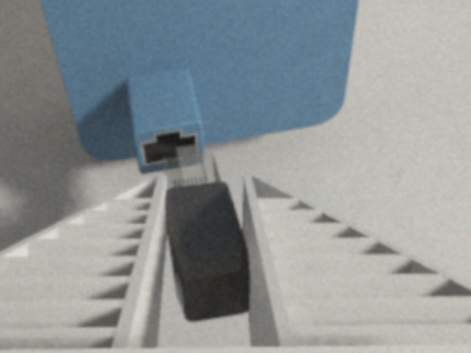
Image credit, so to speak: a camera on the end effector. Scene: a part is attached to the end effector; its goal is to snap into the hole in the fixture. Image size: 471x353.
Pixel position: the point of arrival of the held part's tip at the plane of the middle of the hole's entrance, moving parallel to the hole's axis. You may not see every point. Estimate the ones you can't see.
(186, 157)
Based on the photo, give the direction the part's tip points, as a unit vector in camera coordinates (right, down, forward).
[-0.18, -0.43, 0.89]
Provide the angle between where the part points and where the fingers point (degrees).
13
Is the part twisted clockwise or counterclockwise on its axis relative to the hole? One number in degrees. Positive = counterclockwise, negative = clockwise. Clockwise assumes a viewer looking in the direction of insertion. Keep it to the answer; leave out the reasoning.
-3
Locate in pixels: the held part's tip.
(188, 165)
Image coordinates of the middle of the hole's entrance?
(170, 149)
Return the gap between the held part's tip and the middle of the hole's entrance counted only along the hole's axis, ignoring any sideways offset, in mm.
3
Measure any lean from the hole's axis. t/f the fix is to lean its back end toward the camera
false
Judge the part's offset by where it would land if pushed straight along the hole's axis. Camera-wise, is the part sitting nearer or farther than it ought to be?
farther
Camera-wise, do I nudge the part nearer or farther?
nearer
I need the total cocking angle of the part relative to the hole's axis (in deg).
16
